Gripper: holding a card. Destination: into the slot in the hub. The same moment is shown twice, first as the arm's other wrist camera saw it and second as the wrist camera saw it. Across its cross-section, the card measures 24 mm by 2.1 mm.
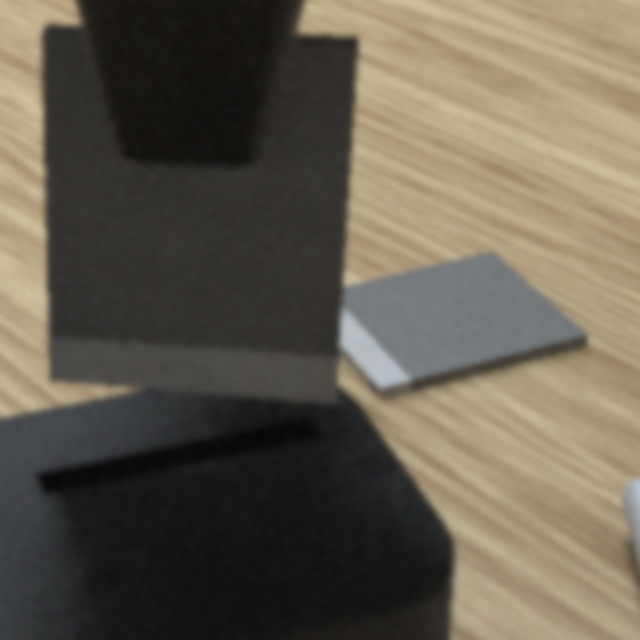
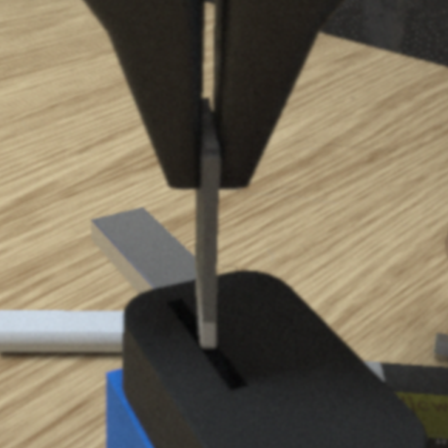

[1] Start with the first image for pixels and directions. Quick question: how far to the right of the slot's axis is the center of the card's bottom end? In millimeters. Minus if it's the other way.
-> 1.1

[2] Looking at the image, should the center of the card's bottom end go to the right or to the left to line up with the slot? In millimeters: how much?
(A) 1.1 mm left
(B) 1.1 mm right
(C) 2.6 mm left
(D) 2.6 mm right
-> A

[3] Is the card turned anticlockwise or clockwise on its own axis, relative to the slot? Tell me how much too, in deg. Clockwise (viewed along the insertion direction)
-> 23 degrees clockwise

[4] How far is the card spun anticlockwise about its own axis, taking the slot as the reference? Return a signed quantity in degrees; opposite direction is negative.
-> -23

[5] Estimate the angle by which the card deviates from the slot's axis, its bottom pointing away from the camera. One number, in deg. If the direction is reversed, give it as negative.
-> -2

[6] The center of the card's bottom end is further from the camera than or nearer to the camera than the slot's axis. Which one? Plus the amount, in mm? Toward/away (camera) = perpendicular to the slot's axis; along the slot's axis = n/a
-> 0.2 mm further

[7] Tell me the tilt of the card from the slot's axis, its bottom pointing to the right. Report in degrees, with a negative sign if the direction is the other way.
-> -2

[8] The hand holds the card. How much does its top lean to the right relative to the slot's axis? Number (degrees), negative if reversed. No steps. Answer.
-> 2
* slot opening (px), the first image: [180, 455]
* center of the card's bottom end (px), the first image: [191, 386]
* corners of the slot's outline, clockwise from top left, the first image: [33, 472], [310, 416], [324, 437], [43, 495]
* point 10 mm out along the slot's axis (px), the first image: [177, 358]
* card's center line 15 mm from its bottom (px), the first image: [194, 230]
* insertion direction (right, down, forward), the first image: [0.06, 0.89, 0.45]
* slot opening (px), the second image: [204, 341]
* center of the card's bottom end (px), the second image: [204, 303]
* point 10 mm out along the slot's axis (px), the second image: [207, 292]
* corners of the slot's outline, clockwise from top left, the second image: [165, 301], [181, 298], [249, 386], [230, 391]
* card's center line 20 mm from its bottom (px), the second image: [206, 196]
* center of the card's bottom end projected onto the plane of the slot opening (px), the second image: [202, 337]
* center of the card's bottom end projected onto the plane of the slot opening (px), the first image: [193, 453]
